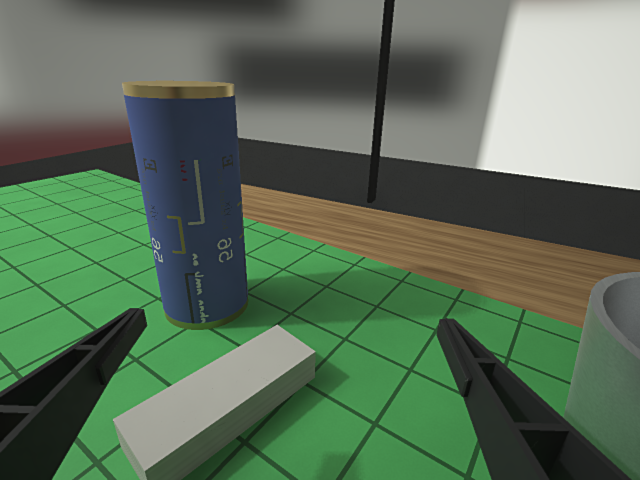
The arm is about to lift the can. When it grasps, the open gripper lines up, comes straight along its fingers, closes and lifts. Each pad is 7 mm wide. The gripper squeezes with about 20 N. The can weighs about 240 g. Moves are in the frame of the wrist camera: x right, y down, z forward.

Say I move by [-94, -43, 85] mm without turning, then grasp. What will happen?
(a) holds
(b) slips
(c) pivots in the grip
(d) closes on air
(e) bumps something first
e
